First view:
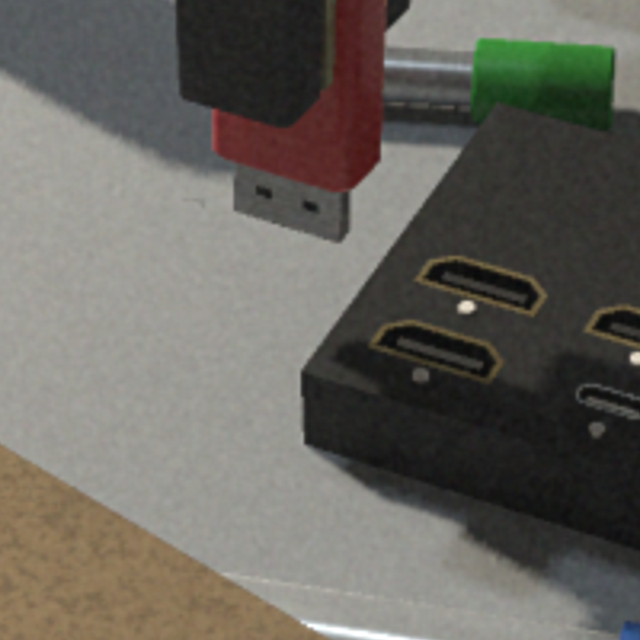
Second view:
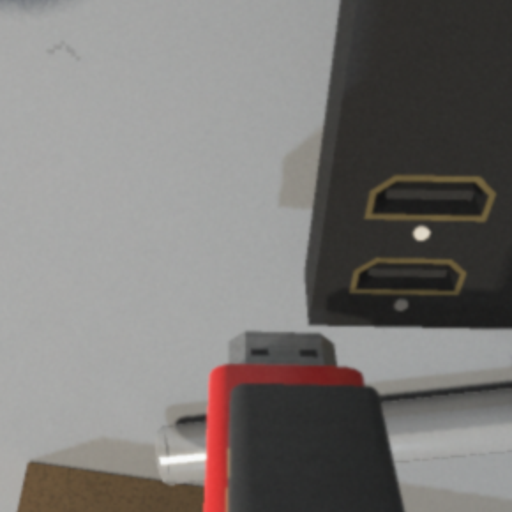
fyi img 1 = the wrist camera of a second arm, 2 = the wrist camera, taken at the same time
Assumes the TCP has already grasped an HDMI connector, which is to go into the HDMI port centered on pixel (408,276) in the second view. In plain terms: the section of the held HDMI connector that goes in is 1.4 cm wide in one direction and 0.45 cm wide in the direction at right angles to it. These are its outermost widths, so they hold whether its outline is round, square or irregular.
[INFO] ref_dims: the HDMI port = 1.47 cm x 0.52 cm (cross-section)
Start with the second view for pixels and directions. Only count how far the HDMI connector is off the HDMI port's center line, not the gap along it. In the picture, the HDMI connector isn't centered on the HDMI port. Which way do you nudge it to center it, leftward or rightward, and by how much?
Rightward, 18.4 mm
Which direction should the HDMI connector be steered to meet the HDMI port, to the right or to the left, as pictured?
It should be steered to the right.
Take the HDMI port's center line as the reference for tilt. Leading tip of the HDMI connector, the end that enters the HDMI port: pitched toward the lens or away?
Away
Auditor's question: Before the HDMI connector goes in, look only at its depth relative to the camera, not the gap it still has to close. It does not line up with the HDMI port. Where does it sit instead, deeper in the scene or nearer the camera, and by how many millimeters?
Nearer the camera, 4.6 mm
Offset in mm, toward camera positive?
4.6 mm
